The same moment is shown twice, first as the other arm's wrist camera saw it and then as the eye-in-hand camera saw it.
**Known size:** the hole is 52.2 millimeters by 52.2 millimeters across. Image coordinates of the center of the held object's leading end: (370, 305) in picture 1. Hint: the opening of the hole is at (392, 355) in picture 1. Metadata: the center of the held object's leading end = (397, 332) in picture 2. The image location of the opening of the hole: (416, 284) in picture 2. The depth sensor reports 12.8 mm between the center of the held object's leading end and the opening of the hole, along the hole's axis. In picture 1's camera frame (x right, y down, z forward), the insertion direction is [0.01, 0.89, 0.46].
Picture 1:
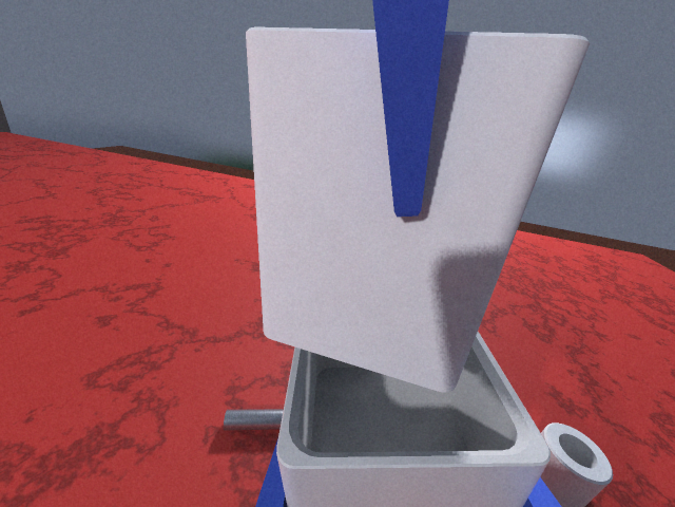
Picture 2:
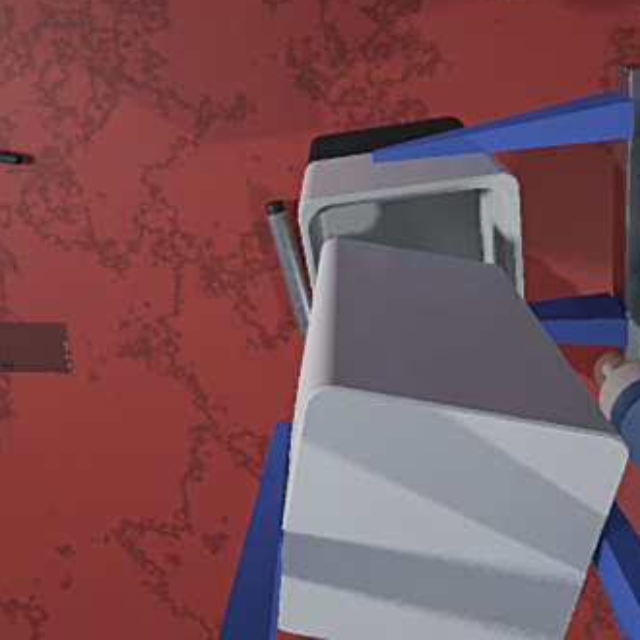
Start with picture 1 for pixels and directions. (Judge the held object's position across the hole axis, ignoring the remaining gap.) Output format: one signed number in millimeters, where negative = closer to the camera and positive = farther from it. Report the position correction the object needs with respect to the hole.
-6.2

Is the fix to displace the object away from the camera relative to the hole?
No

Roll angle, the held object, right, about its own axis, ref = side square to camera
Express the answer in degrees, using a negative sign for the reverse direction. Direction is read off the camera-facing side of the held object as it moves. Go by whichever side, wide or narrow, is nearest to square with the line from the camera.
-7

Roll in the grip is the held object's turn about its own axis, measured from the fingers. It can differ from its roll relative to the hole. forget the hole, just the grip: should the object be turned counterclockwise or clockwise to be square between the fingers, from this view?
counterclockwise

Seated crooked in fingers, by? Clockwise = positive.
+10°

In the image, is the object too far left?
Yes

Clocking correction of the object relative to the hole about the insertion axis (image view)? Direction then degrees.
CCW 18 deg

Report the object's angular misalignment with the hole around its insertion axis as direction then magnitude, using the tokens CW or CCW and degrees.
CW 18

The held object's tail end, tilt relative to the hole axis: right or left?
Right
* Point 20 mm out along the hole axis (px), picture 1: (397, 300)
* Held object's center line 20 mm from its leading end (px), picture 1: (380, 246)
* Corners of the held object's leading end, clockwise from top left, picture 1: (324, 255), (451, 284), (456, 398), (257, 336)
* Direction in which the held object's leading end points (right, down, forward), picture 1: [-0.08, 0.88, 0.46]
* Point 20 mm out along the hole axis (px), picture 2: (427, 325)
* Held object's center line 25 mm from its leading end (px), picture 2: (408, 390)
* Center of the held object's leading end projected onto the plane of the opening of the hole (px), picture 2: (393, 305)
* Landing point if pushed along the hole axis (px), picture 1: (369, 337)
